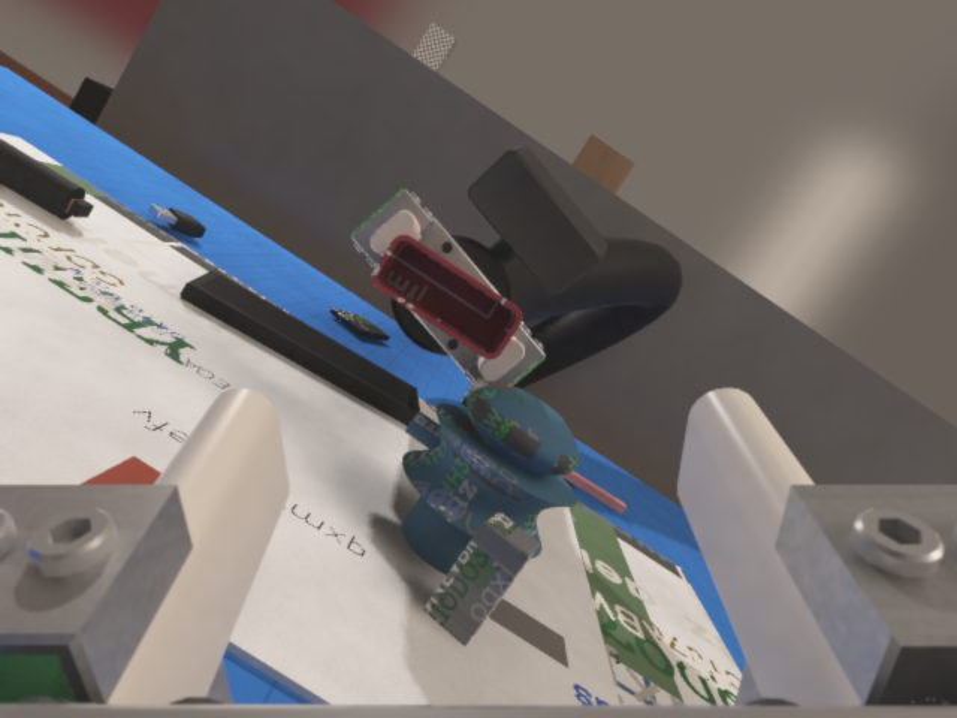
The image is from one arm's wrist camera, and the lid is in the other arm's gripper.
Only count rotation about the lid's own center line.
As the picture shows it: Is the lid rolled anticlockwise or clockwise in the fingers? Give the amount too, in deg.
anticlockwise, 16°

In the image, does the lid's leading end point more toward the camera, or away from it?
toward

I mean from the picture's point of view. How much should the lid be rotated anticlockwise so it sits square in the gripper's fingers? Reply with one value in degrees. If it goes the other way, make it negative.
-16
